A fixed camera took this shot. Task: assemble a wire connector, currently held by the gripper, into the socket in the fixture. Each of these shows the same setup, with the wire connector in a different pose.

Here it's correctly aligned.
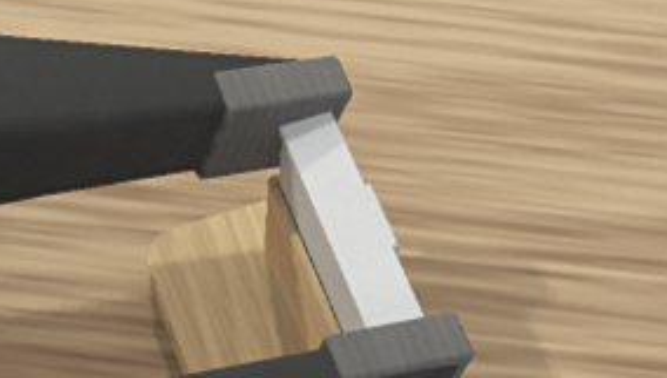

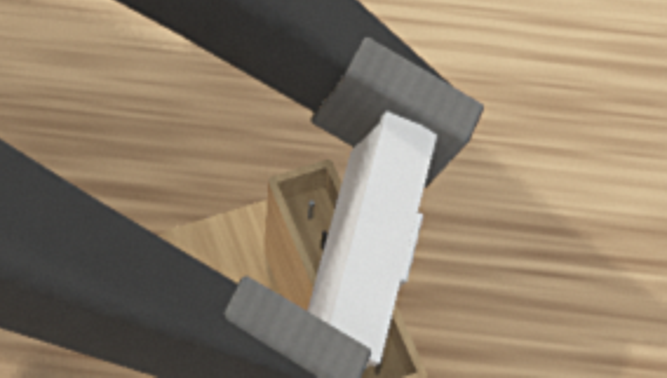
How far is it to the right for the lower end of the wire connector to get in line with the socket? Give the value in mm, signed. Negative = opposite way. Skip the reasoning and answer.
0
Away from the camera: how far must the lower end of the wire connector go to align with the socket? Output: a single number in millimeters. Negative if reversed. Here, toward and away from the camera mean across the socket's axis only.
0
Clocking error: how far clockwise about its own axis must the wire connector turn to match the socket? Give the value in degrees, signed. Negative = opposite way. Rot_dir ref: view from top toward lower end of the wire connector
-35
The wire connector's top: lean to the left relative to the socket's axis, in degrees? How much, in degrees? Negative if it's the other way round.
-17
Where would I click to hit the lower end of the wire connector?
(345, 266)
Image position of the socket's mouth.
(345, 274)
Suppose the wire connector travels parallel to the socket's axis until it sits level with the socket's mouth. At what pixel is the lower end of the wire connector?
(344, 275)
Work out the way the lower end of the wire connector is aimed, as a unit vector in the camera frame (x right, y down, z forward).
[-0.25, 0.46, 0.85]

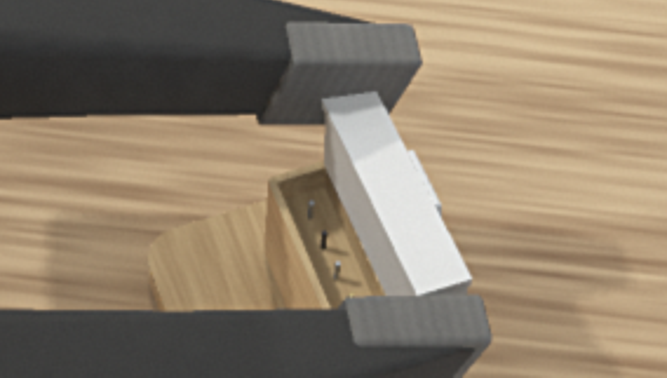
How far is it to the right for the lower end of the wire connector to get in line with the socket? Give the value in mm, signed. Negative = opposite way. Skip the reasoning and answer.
-7
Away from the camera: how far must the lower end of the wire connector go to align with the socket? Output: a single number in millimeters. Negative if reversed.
-5
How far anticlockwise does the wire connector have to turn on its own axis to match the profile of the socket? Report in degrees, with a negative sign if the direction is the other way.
1
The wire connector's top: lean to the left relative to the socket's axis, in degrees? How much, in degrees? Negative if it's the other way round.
3
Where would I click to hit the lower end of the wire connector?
(391, 249)
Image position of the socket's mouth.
(345, 274)
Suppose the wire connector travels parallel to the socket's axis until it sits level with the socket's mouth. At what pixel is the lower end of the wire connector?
(390, 257)
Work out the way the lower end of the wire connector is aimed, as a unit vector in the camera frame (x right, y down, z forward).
[0.06, 0.71, 0.70]

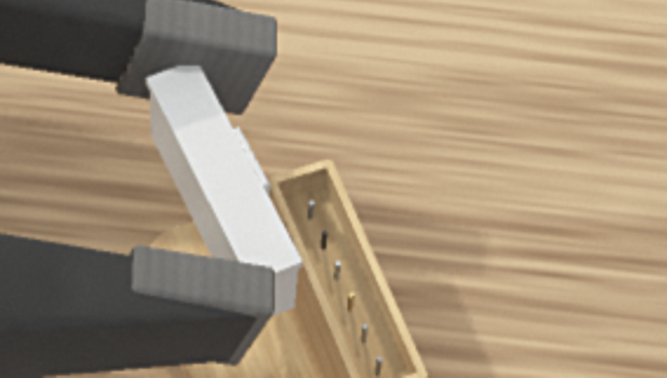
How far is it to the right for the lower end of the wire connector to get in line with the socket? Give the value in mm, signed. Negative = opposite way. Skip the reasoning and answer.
21
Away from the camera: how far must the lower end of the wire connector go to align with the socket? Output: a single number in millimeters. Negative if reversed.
-7
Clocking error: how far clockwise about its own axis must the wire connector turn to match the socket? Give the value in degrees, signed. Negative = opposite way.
5
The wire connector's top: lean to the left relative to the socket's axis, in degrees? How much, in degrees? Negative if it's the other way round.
0
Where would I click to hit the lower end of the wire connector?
(220, 219)
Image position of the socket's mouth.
(345, 274)
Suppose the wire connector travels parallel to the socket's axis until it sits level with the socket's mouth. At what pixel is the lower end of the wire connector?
(220, 225)
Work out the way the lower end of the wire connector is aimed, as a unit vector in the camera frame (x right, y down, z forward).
[0.03, 0.61, 0.79]

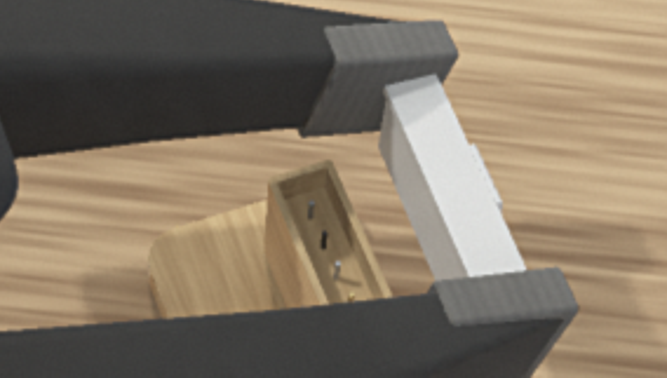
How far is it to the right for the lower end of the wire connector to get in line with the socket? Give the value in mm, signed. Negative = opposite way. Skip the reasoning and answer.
-15
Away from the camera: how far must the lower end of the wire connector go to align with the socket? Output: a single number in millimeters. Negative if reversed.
-9
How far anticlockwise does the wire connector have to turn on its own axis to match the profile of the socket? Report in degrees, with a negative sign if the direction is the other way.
2
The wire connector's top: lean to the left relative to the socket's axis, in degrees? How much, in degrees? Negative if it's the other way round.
-1
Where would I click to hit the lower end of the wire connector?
(443, 237)
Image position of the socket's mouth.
(345, 274)
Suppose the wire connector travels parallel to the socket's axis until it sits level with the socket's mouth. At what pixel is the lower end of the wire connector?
(442, 243)
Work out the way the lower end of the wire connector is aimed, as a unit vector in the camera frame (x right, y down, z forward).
[-0.01, 0.66, 0.75]
